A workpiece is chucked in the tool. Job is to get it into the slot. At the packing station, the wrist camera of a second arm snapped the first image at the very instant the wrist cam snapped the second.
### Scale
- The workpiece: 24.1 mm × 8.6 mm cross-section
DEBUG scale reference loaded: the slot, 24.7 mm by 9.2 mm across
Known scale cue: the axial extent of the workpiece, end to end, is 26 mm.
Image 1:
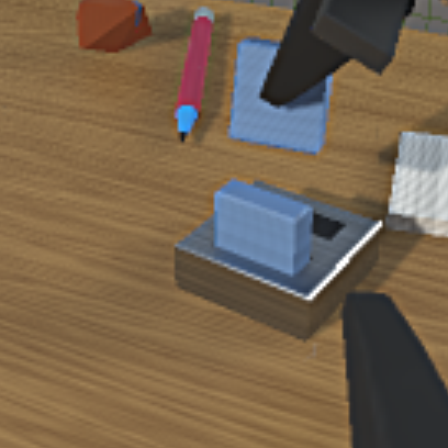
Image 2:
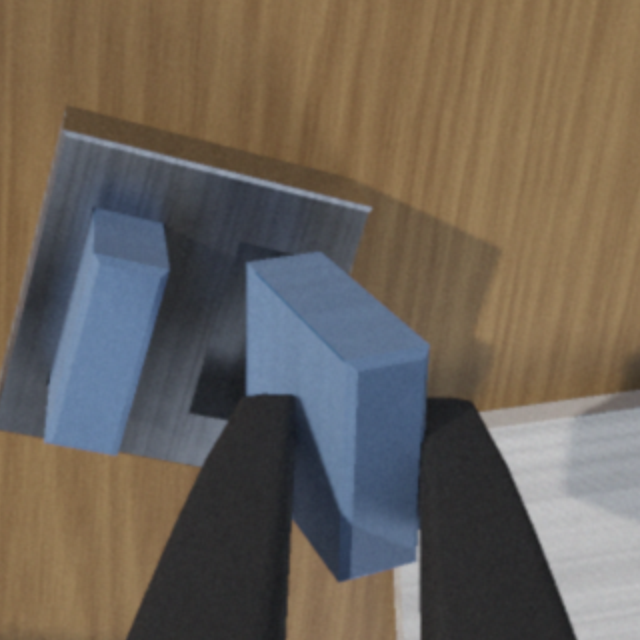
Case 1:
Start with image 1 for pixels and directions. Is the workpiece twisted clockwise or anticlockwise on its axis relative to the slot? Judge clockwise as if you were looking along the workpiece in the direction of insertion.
Anticlockwise
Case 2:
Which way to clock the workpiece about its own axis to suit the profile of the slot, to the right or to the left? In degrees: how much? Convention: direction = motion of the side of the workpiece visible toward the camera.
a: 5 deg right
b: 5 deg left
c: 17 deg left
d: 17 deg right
c
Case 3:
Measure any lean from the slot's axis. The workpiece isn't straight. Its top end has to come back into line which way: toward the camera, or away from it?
toward
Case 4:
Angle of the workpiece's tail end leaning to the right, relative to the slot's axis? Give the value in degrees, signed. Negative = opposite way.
5
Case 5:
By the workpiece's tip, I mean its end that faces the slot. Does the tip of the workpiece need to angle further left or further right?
Further right
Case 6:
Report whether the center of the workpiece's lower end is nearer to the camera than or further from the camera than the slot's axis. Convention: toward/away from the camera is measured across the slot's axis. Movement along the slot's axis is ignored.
Further
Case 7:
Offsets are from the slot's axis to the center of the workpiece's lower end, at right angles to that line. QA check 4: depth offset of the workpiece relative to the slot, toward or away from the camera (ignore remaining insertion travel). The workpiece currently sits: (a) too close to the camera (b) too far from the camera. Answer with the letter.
b
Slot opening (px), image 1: (298, 217)
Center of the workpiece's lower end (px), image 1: (276, 143)
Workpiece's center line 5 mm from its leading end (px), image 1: (278, 125)
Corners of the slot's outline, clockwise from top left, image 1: (251, 211), (268, 196), (346, 223), (329, 240)
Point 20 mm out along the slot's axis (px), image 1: (300, 154)
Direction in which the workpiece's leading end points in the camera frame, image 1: [-0.06, 0.94, 0.33]
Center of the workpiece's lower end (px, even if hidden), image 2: (280, 353)
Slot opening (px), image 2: (247, 336)
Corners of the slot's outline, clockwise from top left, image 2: (239, 241), (308, 257), (255, 426), (188, 413)
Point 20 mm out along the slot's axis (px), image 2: (267, 406)
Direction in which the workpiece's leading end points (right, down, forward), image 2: [-0.42, -0.35, 0.84]
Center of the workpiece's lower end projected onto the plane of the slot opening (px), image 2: (257, 285)
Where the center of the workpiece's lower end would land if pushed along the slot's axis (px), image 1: (274, 210)
